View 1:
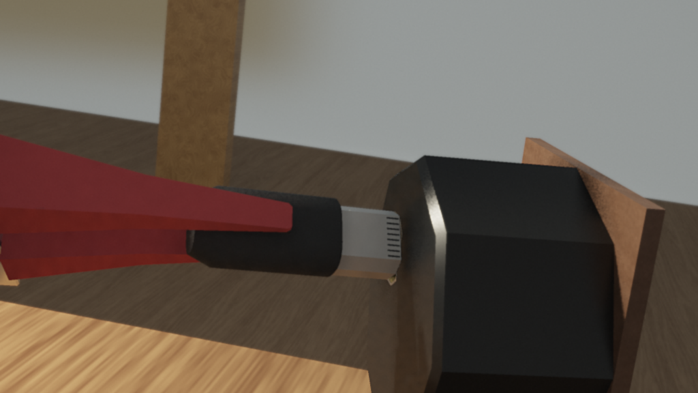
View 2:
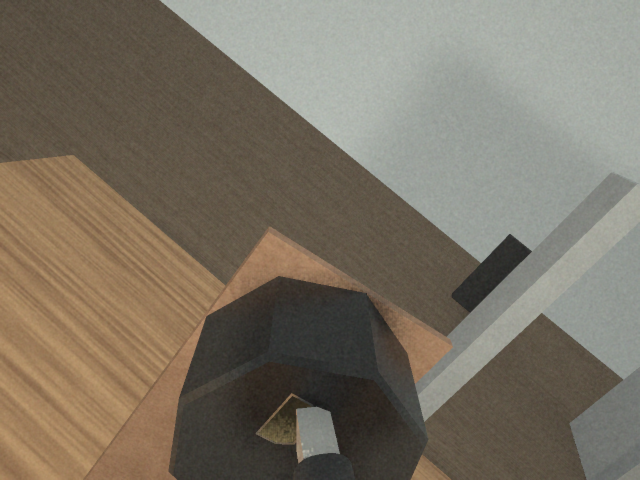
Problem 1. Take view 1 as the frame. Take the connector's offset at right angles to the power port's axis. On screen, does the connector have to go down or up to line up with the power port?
Down
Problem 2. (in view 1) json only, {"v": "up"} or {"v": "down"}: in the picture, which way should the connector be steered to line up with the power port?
{"v": "down"}
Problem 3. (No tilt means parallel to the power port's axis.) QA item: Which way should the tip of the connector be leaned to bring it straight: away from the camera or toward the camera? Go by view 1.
The tip should be leaned 9° toward the camera.
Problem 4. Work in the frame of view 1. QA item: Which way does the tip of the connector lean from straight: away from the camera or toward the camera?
The tip leans 9° away from the camera.
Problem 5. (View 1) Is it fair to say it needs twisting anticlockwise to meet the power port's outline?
No
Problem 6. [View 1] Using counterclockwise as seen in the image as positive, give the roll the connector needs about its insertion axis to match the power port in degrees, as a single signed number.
-35
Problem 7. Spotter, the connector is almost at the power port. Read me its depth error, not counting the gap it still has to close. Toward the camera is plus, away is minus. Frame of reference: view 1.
+6.7 mm
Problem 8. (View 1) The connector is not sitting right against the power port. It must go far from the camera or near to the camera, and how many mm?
Far from the camera, by 6.7 mm.
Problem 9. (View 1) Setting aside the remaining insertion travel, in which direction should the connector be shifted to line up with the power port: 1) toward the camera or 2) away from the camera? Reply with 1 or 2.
2
